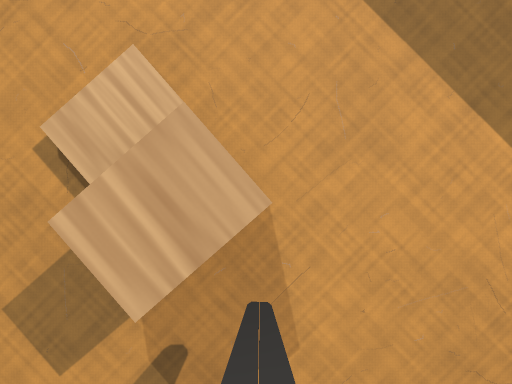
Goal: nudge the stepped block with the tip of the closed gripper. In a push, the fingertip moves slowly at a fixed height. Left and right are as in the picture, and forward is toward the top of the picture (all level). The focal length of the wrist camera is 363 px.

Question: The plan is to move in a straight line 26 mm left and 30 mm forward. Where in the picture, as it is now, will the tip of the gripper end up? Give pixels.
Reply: (180, 217)

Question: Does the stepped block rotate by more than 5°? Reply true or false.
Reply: false
